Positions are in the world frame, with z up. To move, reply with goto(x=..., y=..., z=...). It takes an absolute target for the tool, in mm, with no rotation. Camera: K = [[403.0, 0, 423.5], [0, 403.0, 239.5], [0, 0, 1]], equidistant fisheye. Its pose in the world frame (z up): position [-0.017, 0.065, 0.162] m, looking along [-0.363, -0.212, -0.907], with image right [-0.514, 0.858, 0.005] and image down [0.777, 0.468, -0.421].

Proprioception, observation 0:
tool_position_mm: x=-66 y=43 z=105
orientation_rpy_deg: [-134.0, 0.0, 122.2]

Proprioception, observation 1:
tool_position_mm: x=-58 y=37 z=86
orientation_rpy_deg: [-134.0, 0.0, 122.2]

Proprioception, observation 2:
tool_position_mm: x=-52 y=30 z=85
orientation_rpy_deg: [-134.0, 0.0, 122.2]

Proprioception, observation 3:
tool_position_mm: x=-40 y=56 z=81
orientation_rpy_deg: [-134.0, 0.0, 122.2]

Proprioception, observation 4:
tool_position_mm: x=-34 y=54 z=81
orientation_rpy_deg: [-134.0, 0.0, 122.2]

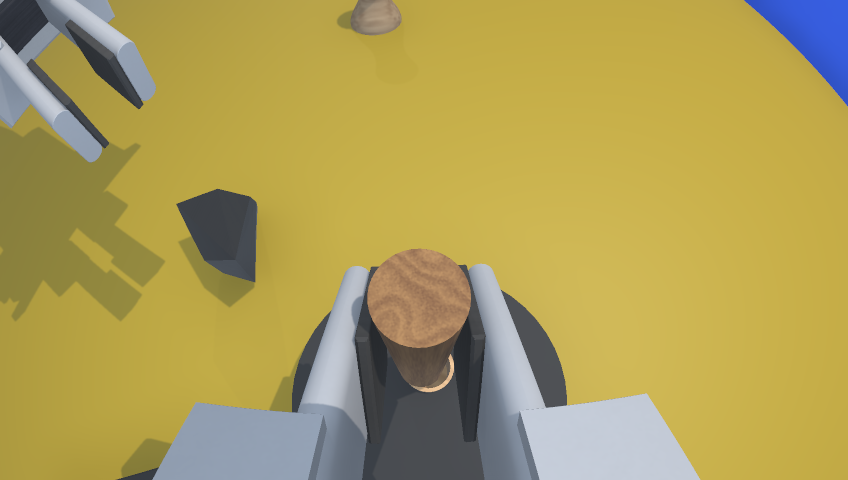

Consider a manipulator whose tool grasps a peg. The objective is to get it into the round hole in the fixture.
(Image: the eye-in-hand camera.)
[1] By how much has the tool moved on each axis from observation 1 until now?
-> x=24 y=17 z=-5

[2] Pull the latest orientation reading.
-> [-134.0, 0.0, 122.2]

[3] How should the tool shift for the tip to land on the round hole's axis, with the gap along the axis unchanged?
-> goto(x=-35, y=56, z=81)

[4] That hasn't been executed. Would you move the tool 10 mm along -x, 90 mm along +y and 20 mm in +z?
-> goto(x=-44, y=144, z=101)
